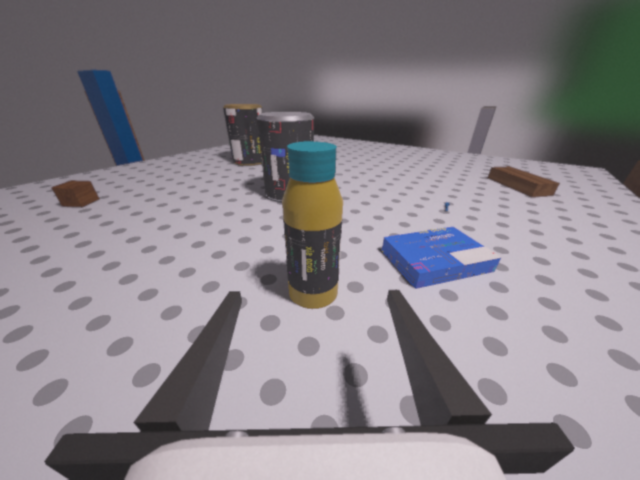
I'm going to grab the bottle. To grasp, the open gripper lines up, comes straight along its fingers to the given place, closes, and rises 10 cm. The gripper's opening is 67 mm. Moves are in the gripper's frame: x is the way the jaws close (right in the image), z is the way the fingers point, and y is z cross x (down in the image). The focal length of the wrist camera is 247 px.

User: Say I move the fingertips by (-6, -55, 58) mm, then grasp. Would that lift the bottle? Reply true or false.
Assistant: false

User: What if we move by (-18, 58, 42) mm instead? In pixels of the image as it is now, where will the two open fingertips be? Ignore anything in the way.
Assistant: (243, 312) and (336, 311)

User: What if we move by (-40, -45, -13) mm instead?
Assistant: (79, 221) and (293, 220)
